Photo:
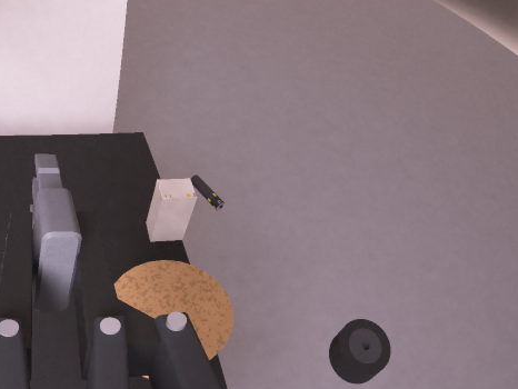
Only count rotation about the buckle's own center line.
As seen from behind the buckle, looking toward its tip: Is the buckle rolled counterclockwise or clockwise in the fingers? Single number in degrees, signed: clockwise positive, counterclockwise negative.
4

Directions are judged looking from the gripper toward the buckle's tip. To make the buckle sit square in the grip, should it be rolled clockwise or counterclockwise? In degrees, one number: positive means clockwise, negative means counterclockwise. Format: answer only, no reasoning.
-4

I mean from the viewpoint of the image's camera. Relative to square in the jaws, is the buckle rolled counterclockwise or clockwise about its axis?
clockwise
